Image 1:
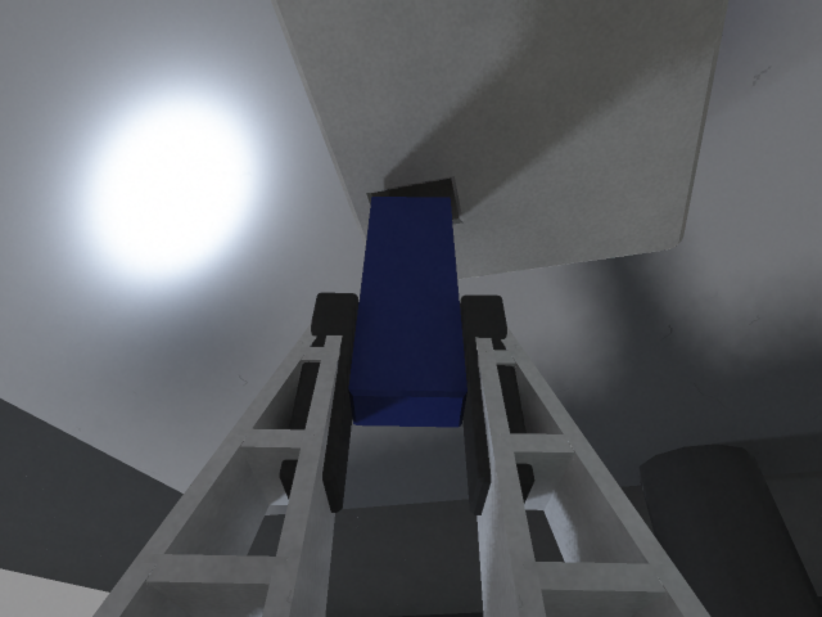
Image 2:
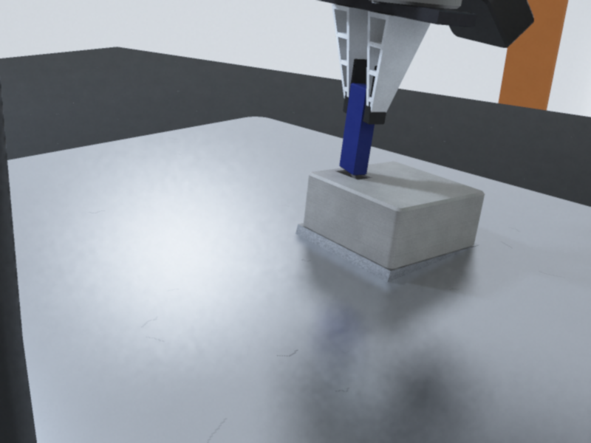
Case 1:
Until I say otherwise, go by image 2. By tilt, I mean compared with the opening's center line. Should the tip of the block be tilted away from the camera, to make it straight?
No
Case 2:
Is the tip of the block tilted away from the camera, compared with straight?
Yes
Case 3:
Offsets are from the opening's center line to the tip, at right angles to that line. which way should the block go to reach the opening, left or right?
right
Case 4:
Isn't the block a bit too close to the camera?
No
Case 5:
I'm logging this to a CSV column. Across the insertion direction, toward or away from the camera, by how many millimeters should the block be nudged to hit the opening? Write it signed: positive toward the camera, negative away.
0.7
